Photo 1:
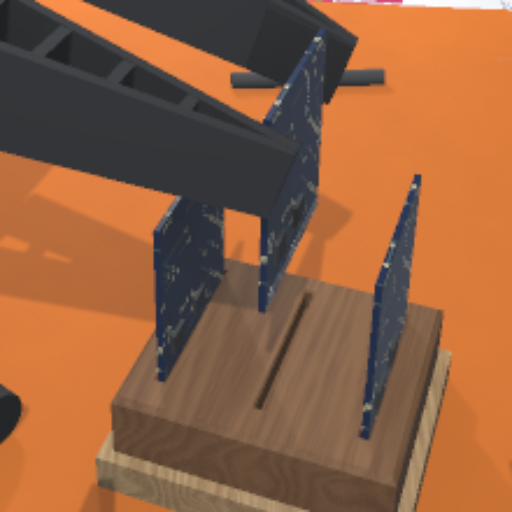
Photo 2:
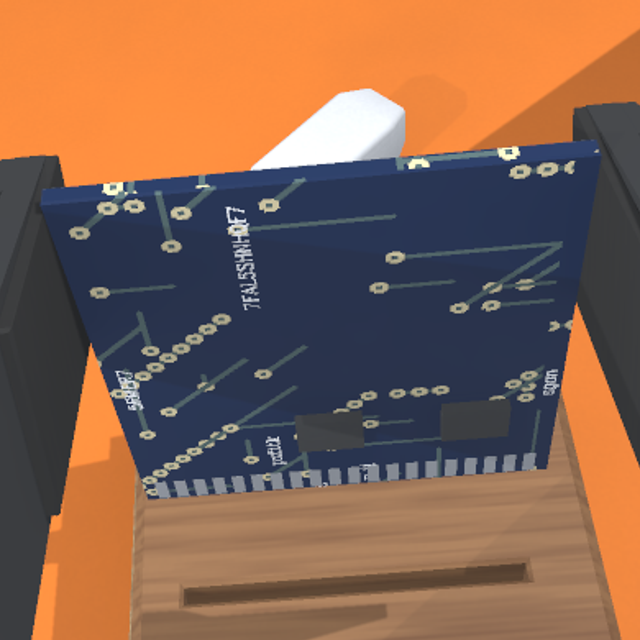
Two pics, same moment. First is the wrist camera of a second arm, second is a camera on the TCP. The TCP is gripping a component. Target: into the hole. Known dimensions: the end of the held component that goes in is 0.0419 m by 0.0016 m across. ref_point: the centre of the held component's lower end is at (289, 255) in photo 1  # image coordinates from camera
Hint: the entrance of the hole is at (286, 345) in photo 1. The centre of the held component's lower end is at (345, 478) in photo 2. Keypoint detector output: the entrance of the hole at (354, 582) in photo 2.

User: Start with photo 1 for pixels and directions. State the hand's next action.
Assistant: It's lined up and straight, so push it straight in.
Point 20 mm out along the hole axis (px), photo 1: (289, 283)
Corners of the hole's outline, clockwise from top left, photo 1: (306, 290), (313, 292), (263, 409), (255, 406)
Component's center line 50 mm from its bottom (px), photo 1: (297, 72)
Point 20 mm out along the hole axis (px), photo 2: (348, 511)
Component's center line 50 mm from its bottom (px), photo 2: (317, 174)
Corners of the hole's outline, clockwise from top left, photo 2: (183, 586), (526, 561), (529, 578), (183, 603)
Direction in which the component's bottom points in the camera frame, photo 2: [0.10, 0.69, 0.72]
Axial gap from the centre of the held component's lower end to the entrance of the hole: 28.5 mm
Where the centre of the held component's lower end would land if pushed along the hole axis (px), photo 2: (354, 584)
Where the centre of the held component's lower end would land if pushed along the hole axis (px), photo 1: (285, 345)
